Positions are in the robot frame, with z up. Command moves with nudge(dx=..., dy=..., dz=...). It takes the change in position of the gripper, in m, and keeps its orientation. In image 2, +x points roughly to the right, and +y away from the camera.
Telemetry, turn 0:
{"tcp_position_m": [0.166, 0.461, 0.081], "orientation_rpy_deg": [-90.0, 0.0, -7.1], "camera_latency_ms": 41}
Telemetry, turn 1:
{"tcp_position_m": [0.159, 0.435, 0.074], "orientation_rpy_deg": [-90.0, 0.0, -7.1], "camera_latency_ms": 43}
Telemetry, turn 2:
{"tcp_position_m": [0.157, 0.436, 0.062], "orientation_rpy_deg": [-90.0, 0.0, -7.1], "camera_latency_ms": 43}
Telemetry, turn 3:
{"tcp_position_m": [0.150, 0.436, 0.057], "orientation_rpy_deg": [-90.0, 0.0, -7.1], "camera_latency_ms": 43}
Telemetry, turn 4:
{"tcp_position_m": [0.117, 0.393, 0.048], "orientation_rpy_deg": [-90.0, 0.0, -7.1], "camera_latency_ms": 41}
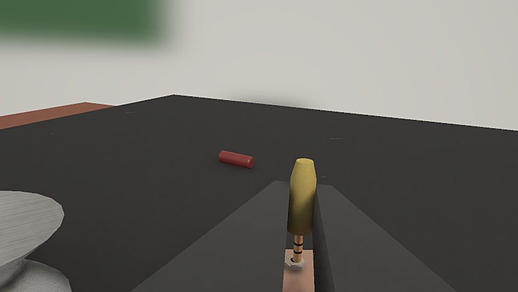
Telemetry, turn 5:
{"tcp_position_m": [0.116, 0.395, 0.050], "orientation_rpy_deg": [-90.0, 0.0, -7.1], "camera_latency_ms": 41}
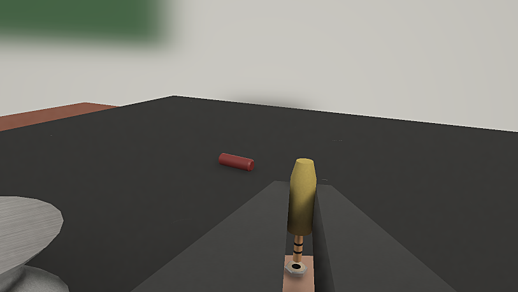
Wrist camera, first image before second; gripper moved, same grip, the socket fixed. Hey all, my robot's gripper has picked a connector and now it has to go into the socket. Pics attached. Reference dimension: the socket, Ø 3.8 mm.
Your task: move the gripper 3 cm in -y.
nudge(dx=0.000, dy=-0.030, dz=0.000)

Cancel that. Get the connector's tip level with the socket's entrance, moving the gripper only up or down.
nudge(dx=0.000, dy=0.000, dz=-0.005)
